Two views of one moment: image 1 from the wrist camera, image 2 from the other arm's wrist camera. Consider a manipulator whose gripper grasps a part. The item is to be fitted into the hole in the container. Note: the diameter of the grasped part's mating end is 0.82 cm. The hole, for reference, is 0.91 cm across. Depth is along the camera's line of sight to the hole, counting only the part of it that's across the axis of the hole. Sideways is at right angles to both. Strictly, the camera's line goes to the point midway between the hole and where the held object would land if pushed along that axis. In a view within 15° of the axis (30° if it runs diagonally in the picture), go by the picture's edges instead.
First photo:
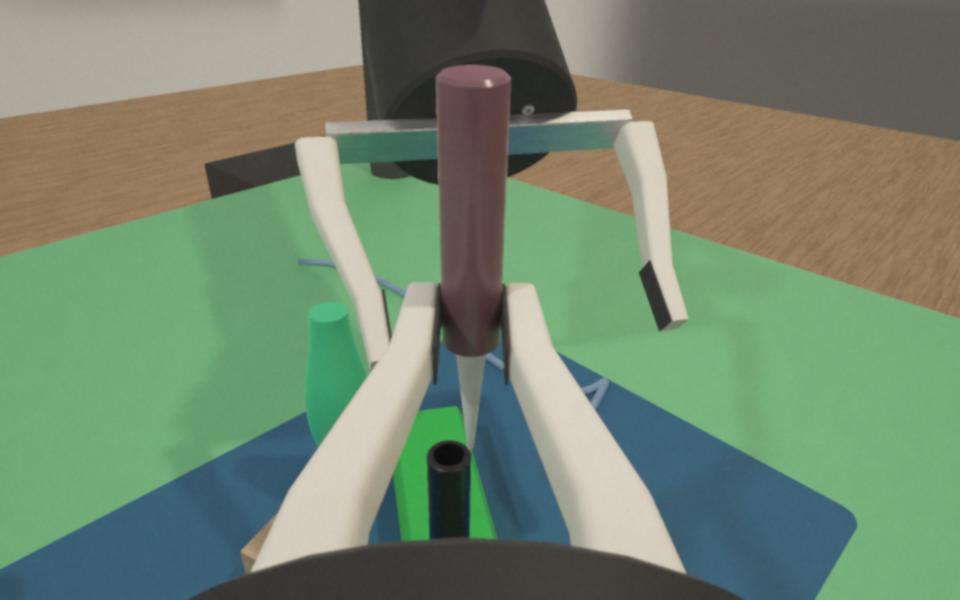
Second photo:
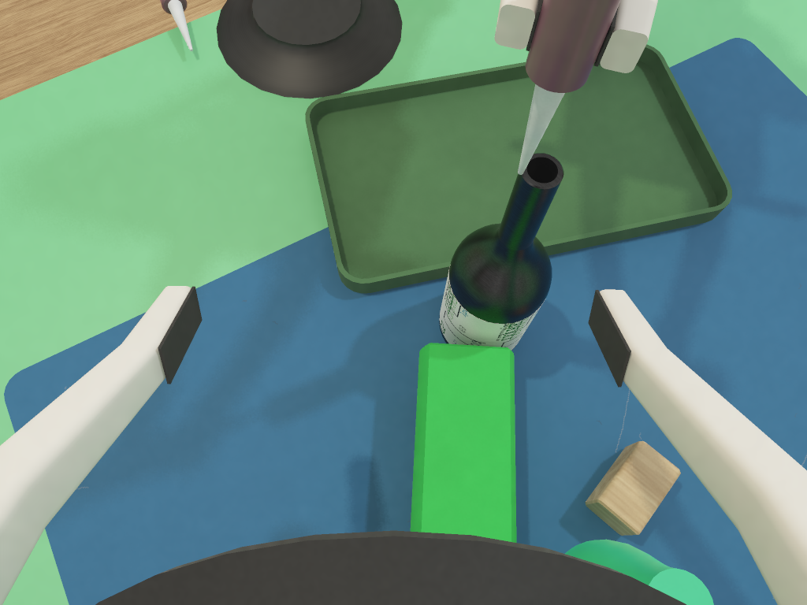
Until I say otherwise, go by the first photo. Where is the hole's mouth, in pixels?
(448, 454)
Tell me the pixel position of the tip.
(470, 447)
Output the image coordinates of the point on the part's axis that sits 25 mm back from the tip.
(470, 380)
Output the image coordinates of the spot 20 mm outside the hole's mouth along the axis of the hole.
(448, 399)
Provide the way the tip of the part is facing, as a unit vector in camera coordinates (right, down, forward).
[-0.01, 0.84, 0.54]
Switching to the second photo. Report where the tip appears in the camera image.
(520, 172)
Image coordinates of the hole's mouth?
(542, 169)
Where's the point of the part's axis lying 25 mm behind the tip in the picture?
(542, 111)
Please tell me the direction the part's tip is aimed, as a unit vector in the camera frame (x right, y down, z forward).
[-0.04, 0.42, 0.91]
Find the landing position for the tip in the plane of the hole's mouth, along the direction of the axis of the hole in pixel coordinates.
(520, 172)
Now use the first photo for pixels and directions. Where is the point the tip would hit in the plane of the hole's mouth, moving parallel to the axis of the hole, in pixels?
(470, 447)
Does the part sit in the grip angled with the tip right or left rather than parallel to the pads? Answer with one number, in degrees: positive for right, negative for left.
0
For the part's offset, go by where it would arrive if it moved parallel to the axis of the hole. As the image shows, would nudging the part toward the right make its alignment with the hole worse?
Yes
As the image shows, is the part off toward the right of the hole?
Yes
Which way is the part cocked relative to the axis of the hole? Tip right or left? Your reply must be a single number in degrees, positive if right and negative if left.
0
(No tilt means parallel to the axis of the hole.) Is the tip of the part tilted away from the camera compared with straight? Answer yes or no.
yes
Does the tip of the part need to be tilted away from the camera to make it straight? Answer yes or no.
no
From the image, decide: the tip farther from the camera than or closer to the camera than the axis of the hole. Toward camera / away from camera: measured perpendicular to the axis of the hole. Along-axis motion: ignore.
farther
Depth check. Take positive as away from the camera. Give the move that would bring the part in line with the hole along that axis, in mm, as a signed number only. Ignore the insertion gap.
-2.7
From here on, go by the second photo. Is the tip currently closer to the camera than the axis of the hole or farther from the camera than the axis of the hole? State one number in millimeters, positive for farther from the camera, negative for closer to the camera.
-3.4
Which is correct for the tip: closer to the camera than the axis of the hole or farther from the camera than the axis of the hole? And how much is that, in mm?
3.4 mm closer
